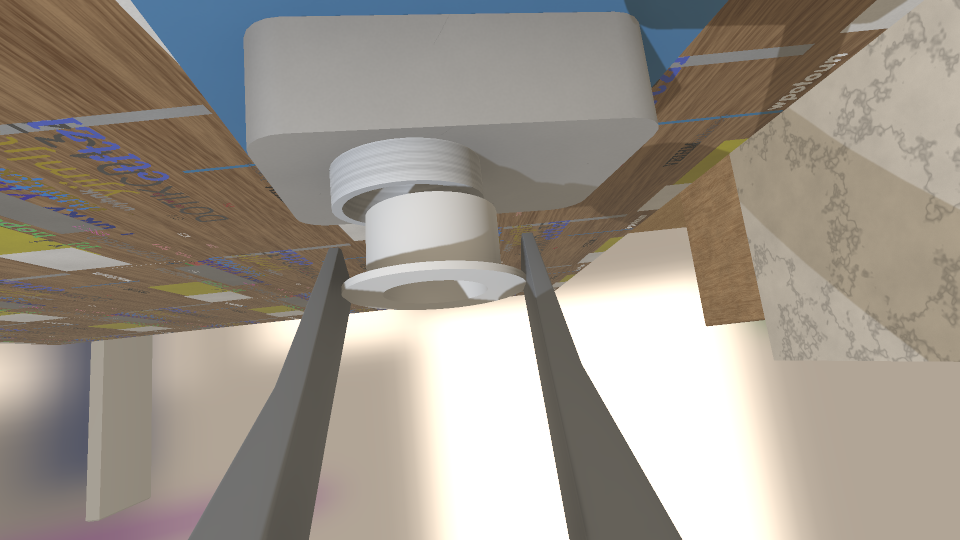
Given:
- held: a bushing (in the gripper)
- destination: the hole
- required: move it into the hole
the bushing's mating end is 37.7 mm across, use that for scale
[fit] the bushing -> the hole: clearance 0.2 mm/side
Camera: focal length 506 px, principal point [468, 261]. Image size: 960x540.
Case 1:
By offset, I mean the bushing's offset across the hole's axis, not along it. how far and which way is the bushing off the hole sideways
6.1 mm right

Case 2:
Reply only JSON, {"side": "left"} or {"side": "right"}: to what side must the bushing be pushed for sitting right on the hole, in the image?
{"side": "left"}

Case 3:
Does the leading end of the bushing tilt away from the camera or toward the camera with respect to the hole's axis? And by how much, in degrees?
away, 4.5 degrees

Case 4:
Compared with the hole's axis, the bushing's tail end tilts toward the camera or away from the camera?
toward

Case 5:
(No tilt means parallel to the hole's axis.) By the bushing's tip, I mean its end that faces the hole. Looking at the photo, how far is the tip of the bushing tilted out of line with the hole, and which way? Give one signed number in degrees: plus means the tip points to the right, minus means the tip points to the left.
2.3°
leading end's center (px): [431, 217]
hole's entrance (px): [409, 207]
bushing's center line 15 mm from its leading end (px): [434, 267]
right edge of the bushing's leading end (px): [495, 214]
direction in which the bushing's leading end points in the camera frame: [-0.07, -0.96, 0.27]
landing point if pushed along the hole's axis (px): [430, 204]
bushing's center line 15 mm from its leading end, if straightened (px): [436, 268]
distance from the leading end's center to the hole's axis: 6.1 mm
